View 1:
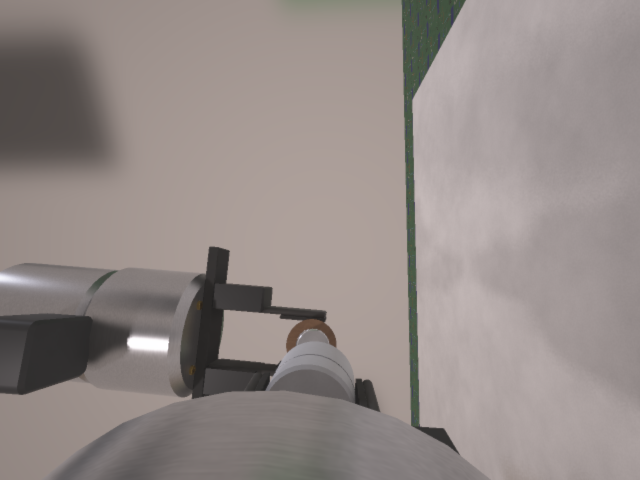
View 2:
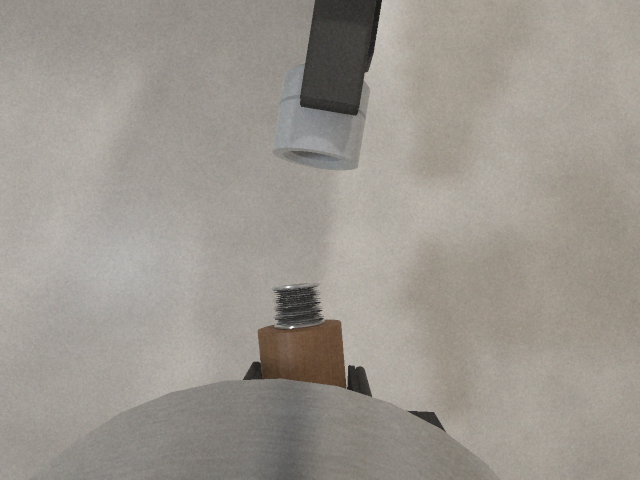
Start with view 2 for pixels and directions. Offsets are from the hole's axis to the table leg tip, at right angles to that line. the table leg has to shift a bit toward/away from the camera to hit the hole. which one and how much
away, 4 mm

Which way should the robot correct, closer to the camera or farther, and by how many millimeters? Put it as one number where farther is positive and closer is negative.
+4 mm

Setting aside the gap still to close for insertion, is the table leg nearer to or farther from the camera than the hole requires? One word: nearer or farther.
nearer

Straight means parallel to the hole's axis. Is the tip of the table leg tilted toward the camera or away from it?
away

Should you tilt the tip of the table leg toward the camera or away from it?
toward

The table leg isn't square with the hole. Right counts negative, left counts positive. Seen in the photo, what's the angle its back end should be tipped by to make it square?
14°

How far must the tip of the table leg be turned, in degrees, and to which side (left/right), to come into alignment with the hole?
14 degrees, right
